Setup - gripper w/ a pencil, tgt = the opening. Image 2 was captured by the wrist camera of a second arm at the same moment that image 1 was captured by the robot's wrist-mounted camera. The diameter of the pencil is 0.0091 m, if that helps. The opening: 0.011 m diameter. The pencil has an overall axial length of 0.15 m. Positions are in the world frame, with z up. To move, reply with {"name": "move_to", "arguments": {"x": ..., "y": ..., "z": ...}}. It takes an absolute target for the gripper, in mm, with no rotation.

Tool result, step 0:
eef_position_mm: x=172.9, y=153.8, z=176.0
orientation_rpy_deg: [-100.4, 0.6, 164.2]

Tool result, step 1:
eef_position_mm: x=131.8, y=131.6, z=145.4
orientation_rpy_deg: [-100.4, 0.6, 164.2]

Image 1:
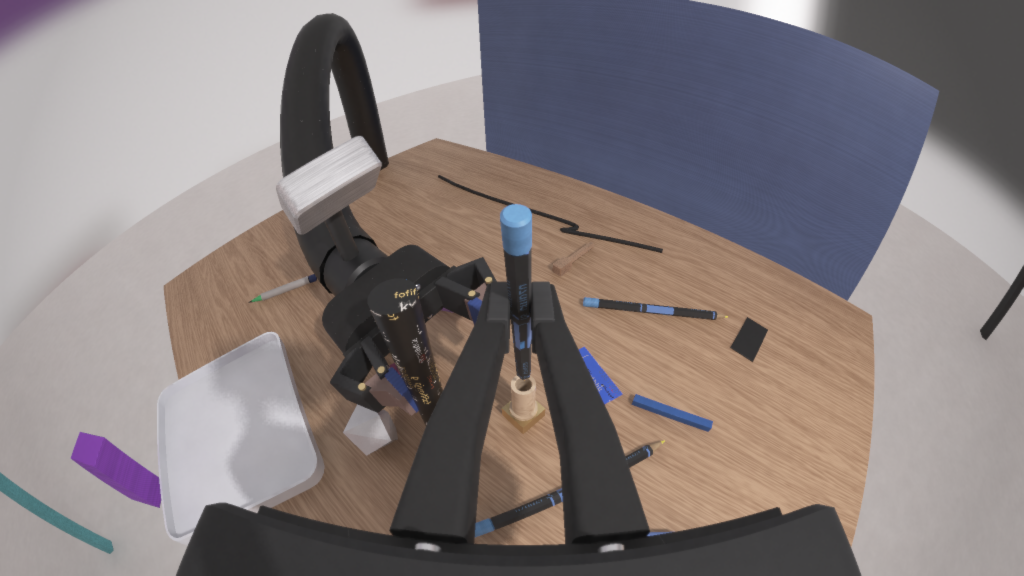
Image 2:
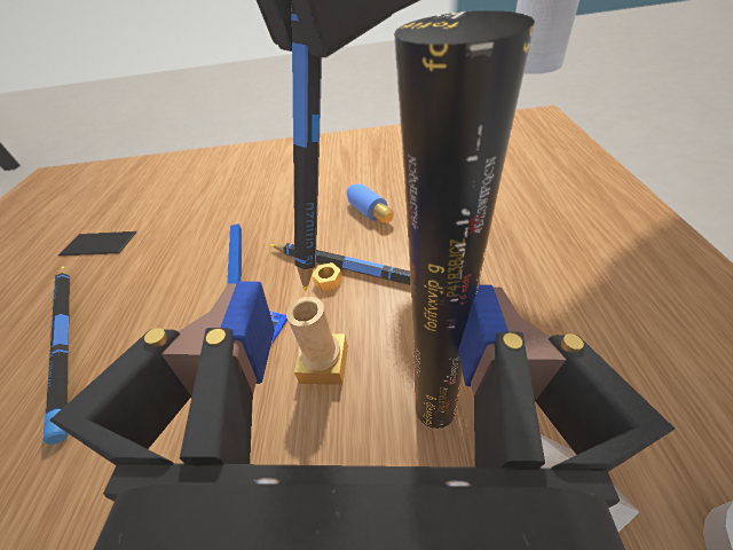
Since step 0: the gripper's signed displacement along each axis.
x=-41.1, y=-22.2, z=-30.6
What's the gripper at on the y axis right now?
131.6
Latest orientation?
[-100.4, 0.6, 164.2]
